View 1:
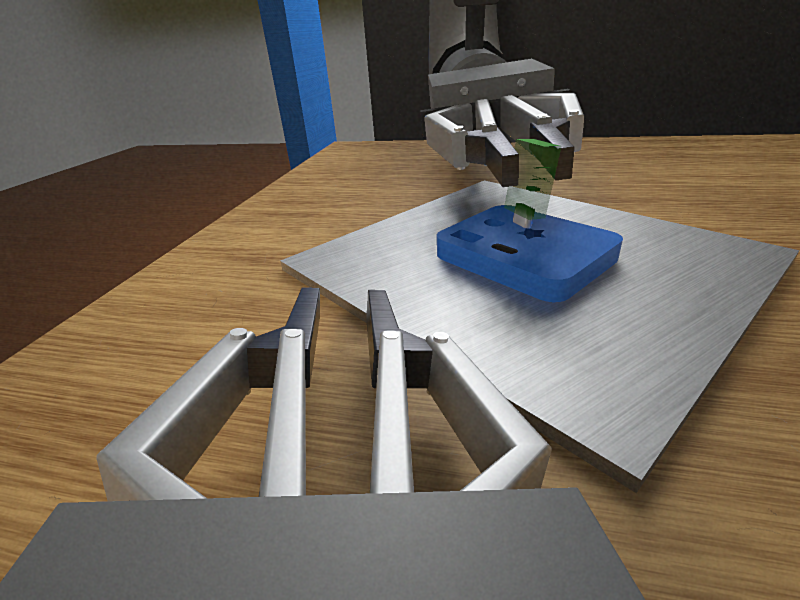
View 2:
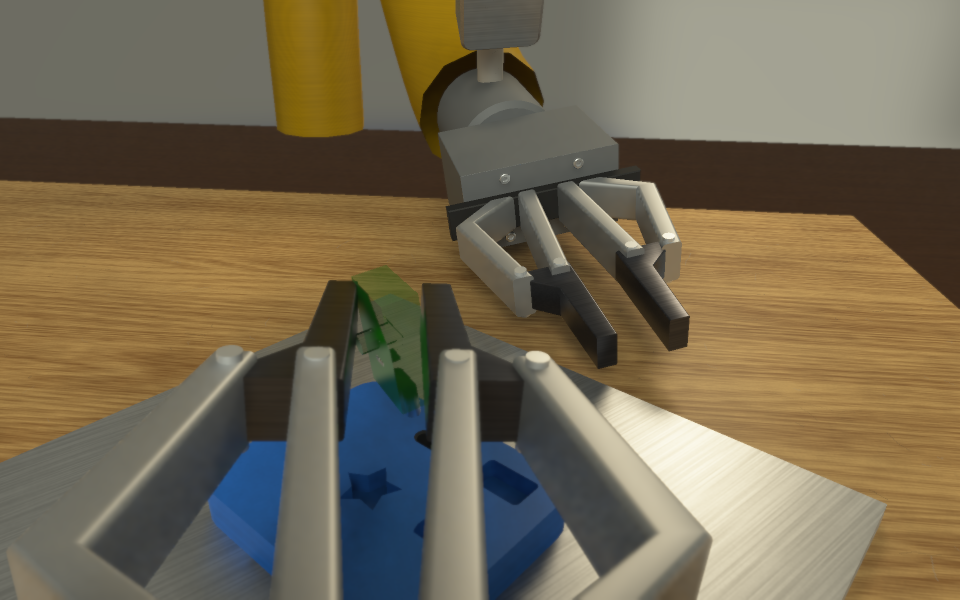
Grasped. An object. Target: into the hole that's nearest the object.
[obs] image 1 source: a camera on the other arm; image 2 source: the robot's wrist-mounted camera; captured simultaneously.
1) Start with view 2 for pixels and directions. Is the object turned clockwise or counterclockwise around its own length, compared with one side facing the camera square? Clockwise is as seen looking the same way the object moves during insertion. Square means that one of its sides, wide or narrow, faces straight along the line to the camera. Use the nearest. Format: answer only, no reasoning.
counterclockwise
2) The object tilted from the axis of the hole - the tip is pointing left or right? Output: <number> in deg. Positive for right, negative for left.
+6.7
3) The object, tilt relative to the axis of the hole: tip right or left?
right
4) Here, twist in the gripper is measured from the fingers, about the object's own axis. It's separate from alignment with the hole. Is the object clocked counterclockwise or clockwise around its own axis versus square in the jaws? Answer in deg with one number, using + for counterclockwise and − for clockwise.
+24.6
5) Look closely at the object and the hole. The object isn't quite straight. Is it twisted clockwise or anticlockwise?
clockwise
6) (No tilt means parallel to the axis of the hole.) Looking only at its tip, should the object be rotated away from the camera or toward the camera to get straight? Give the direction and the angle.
Toward the camera, 3.7°
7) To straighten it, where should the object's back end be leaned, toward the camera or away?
It should be leaned away from the camera.
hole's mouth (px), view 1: x=504, y=248
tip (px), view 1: x=521, y=224
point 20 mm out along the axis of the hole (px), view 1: x=507, y=207
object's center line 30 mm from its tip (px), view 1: x=535, y=156
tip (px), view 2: x=407, y=405
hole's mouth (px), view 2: x=435, y=442
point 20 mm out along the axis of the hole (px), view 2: x=434, y=378
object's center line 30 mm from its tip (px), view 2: x=387, y=305
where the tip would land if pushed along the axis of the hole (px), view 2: x=409, y=443
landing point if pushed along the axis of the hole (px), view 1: x=519, y=248
